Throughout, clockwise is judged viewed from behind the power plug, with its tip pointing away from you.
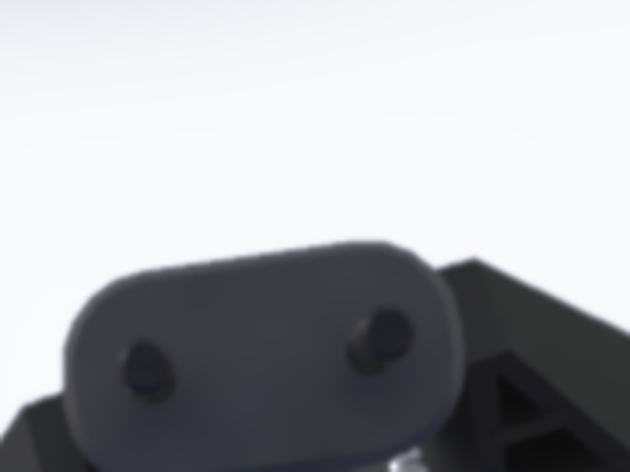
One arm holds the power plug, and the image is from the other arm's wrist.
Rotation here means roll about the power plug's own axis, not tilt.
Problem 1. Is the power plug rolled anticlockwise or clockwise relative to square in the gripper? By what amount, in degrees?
anticlockwise, 10°

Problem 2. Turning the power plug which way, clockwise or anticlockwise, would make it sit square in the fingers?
clockwise
